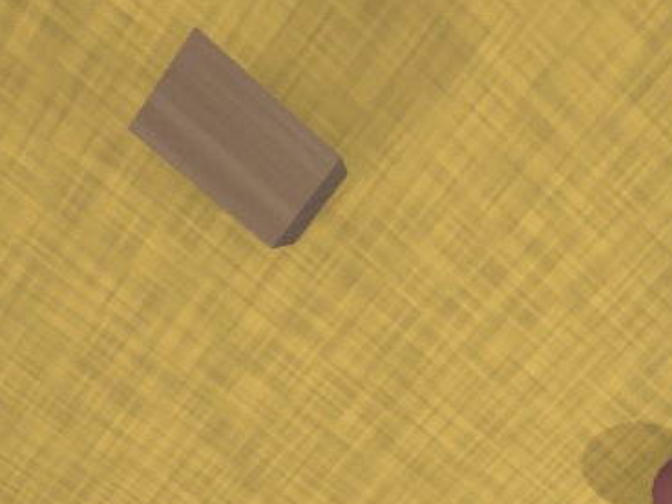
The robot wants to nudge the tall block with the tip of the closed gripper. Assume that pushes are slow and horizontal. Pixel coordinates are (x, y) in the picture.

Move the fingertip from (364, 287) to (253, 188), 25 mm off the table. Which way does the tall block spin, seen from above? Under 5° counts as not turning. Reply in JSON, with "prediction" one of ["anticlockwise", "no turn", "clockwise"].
{"prediction": "clockwise"}
